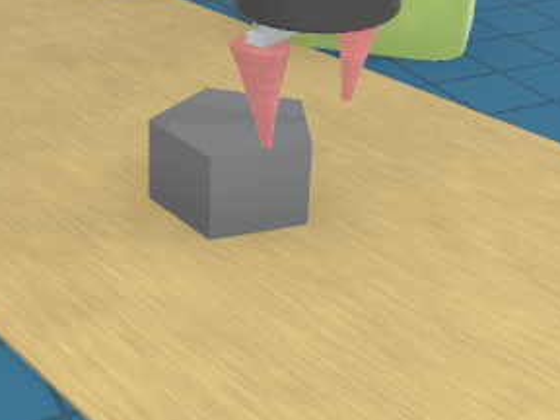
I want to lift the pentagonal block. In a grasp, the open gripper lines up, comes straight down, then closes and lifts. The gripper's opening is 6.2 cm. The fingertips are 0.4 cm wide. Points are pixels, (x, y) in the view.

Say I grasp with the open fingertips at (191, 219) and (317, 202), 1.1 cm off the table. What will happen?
It's held firmly, and lifts cleanly.
